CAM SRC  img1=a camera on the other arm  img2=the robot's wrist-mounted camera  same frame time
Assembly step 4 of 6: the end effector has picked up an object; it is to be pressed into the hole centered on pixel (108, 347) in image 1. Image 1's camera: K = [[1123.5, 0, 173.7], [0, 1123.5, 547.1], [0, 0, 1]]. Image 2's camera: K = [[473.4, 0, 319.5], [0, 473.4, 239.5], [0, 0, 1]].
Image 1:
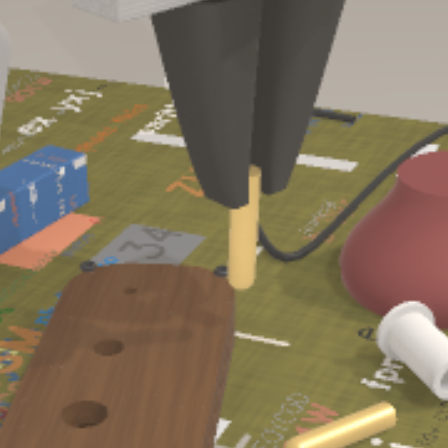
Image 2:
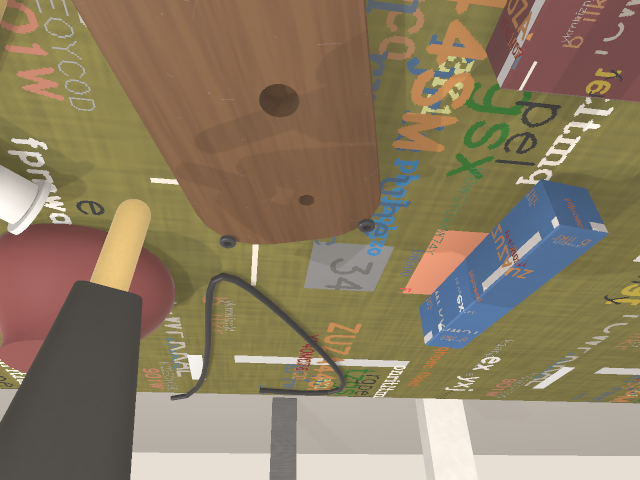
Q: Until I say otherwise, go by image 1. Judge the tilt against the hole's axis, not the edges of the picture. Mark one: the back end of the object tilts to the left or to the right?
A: right
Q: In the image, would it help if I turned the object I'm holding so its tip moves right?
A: Yes
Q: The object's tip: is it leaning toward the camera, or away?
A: away
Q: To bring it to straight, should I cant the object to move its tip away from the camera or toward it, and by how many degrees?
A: Tip toward the camera, 2.2°
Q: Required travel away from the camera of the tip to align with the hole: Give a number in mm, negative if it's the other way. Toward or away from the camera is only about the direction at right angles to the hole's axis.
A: -6.7
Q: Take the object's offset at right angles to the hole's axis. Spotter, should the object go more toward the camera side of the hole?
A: Yes
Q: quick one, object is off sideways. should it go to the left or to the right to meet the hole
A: to the left
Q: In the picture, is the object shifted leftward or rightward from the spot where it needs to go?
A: It's shifted rightward.
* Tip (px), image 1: [240, 288]
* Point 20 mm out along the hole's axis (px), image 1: [103, 287]
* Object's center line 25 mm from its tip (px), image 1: [244, 209]
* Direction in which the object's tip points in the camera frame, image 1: [0.00, 0.74, 0.68]
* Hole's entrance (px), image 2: [279, 101]
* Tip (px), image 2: [137, 203]
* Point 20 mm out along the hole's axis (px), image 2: [276, 160]
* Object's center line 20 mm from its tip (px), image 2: [115, 269]
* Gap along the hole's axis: 14.7 mm
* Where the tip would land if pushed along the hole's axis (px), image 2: [149, 161]
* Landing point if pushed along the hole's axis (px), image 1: [240, 331]
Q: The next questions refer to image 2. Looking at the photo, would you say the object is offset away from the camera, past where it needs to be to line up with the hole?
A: Yes
